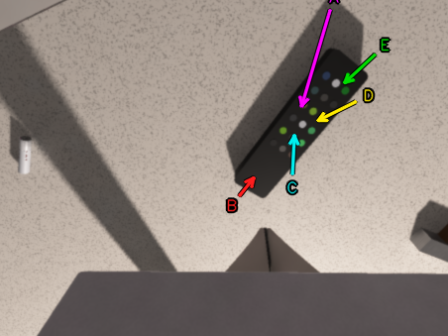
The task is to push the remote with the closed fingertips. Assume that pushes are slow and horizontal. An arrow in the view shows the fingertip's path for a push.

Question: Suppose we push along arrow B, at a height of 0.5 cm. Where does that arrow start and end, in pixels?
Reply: From [239, 195] to [253, 178]

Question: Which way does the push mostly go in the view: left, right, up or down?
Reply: up

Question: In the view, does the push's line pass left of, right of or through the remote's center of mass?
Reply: Through it

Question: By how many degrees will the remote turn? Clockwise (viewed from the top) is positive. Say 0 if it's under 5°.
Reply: 0
